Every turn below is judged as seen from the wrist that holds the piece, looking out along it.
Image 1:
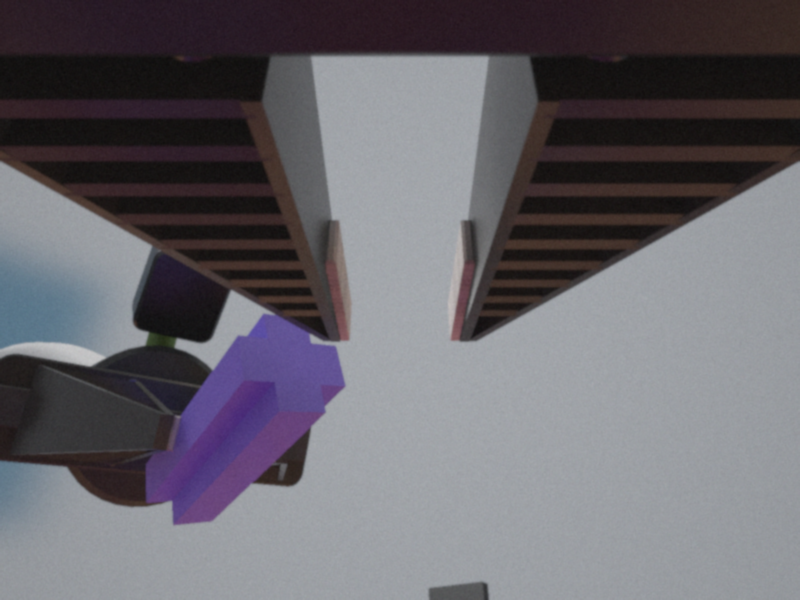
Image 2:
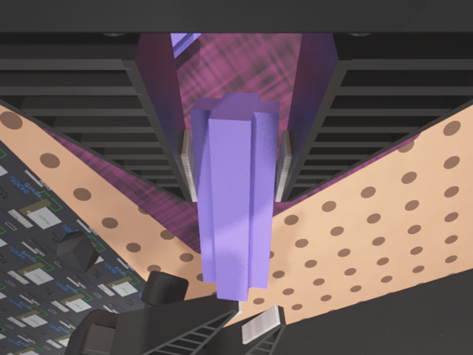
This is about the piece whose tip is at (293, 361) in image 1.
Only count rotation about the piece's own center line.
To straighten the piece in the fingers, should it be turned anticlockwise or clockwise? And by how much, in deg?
8 degrees anticlockwise
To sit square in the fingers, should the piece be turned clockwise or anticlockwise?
anticlockwise
